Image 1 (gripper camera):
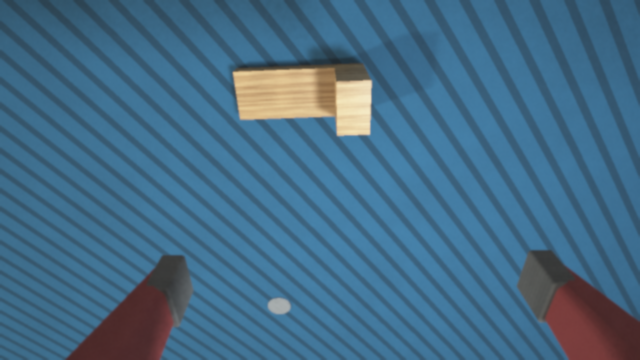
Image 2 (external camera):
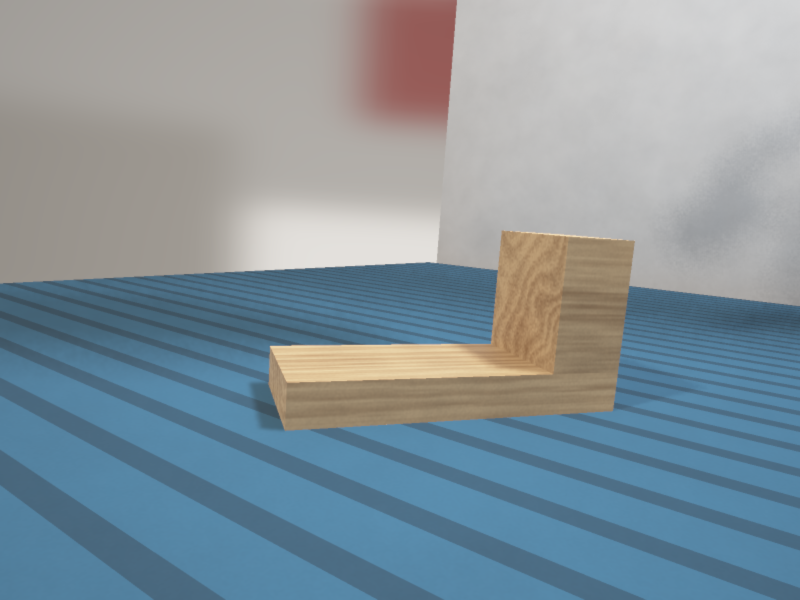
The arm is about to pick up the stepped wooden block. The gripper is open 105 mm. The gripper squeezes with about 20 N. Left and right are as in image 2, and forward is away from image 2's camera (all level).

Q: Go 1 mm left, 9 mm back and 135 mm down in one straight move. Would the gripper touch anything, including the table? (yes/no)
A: no
